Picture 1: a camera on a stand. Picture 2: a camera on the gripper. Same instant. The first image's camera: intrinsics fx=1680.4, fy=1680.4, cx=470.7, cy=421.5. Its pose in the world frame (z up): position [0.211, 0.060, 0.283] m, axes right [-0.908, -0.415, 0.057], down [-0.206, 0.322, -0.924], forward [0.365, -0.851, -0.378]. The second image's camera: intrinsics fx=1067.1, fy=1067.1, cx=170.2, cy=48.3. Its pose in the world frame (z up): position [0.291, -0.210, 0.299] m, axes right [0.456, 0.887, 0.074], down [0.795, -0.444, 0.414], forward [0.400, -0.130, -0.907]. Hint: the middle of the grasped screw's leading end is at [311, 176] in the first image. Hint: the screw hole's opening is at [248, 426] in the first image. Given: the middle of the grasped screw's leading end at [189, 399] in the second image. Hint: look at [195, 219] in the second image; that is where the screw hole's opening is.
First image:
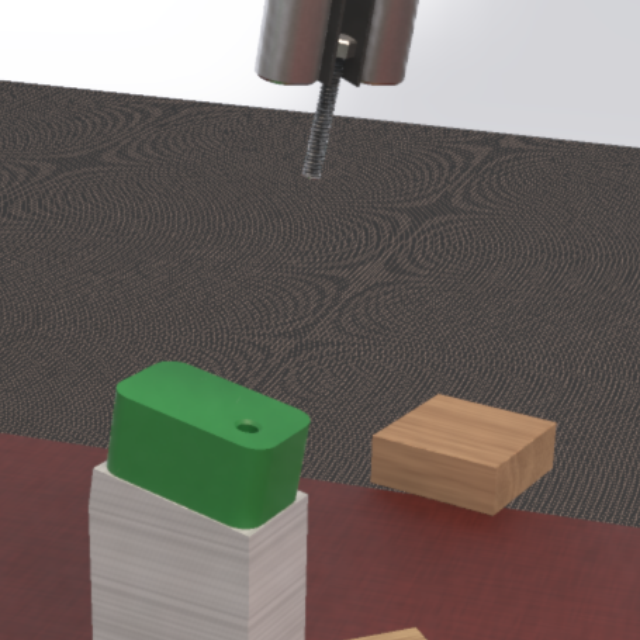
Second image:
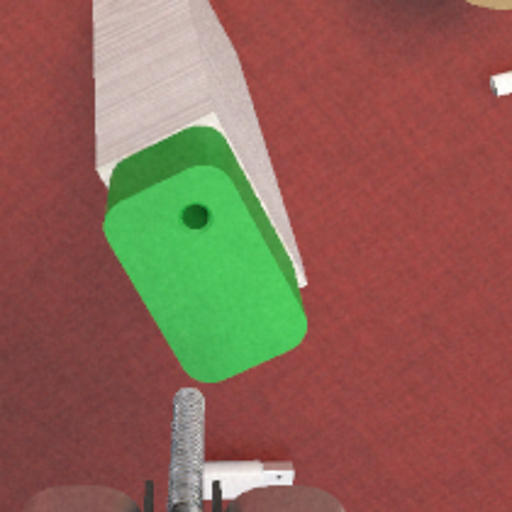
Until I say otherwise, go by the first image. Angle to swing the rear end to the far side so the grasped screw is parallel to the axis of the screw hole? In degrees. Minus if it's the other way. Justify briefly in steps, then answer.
If it were straight, the grasped screw would be seen about 71° from end-on
It's seen about 72° from end-on
Its rear end leans 72 - 71 = 1° to the far side, so its leading end points to the near side
Final answer: -1

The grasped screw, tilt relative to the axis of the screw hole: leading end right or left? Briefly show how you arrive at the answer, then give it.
Leading end at [311, 176]
30 mm back along its center line: [340, 38]
If it were straight, that would be at [334, 37]
The difference has a component of 5.3 px right
At about 4.95 px/mm, that's 5.3 / 4.95 = 1.1 mm
Its rear end leans asin(1.1 / 30) = 2° that way, so its leading end points left
Final answer: left

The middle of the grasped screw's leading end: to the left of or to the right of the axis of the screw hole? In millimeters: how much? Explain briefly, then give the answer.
Leading end at [311, 176], screw hole at [248, 426]
Gap along the axis ≈ 62.2 mm
Pushed straight in, it lands at [266, 434]
Its miss has a component of 19.7 px right
Scale that way ≈ 4.43 px/mm
Offset = 19.7 / 4.43 = 4.4 mm
Final answer: 4.4 mm right

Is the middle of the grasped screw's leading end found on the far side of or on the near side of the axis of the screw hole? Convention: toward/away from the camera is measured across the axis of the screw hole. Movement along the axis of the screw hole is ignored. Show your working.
The first image: leading end at [311, 176], screw hole at [248, 426]
The second image: leading end at [189, 399], screw hole at [195, 219]
Let g be the gap along the axis, d the offset away from the first image's camera, and s the offset to the right in the first image
s ≈ 4.5 mm
In the first image it looks 54.2 mm out along the axis: 0.89 g + 0.46 d = 54.2
In the second image it looks -2.0 mm across the axis (right is positive): -0.62 d - 0.79 s = -2.0
Solving: g = 62.2 mm, d = -2.5 mm
Final answer: near side

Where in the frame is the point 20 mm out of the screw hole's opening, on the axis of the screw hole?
[261, 347]

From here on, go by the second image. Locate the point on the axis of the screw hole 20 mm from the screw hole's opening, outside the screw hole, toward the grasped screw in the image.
[198, 271]

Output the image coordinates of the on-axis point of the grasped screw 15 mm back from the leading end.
[186, 477]

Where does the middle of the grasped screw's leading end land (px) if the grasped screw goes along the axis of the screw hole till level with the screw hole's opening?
[183, 196]

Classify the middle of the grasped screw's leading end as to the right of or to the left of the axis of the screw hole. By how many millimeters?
2.1 mm left

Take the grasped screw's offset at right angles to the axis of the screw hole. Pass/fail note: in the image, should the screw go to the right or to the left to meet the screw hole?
To the right
